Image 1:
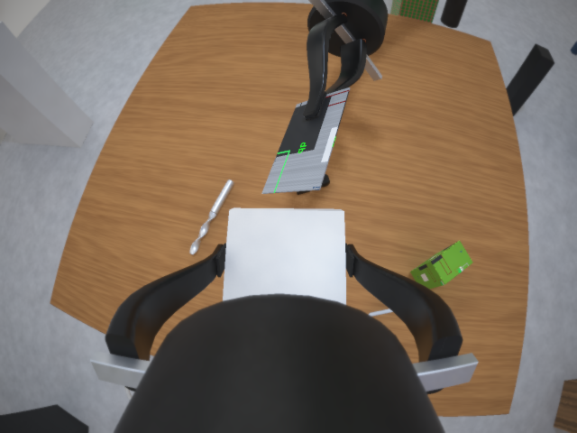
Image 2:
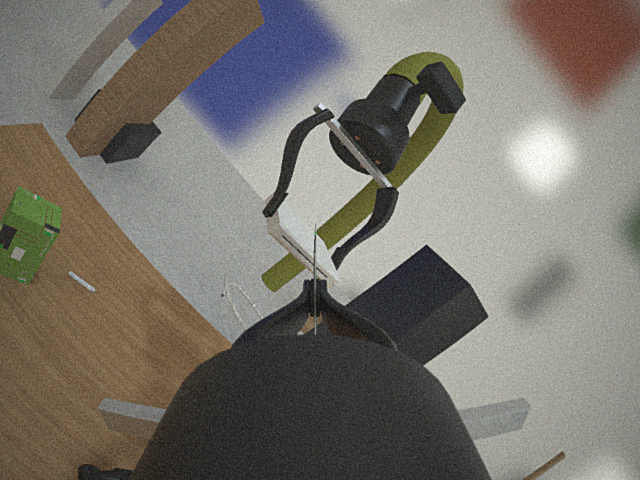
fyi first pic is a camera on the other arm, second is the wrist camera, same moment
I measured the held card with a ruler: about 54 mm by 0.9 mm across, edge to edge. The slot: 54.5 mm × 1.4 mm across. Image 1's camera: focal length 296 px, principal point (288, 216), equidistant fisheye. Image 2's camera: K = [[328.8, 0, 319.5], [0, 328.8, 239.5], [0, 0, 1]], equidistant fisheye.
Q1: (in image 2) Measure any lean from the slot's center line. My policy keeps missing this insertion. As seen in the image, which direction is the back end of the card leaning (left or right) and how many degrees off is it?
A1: Left, 6 degrees
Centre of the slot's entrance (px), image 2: (305, 258)
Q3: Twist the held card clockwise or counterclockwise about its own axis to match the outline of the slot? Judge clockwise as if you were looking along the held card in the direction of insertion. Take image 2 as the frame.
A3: Counterclockwise
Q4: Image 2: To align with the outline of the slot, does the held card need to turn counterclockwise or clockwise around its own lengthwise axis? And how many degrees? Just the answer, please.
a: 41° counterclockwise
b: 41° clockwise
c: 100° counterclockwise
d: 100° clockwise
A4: a
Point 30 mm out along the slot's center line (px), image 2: (311, 278)
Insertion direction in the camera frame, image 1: [-0.02, 0.95, -0.32]
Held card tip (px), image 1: (288, 192)
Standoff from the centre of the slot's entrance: 10 mm
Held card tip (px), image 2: (315, 257)
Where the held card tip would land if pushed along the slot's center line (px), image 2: (313, 251)
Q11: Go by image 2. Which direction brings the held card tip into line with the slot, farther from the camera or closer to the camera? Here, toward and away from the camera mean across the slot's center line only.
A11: Farther
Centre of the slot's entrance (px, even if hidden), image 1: (288, 210)
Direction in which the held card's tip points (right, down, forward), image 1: [-0.31, 0.91, -0.28]
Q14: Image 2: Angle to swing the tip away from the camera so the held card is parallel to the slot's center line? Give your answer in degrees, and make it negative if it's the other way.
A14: -15
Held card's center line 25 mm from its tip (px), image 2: (315, 267)
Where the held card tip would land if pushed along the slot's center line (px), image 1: (287, 206)
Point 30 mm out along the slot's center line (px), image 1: (289, 170)
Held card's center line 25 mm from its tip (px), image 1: (299, 160)
